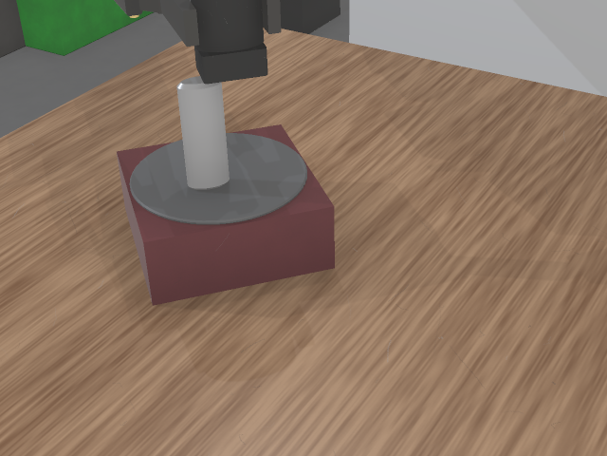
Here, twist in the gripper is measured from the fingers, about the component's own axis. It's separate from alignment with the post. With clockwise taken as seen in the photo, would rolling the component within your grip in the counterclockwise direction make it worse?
No
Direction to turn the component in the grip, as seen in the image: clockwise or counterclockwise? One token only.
counterclockwise
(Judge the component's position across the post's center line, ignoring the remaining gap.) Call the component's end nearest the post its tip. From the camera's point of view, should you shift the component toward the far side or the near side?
The near side
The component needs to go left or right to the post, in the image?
Left
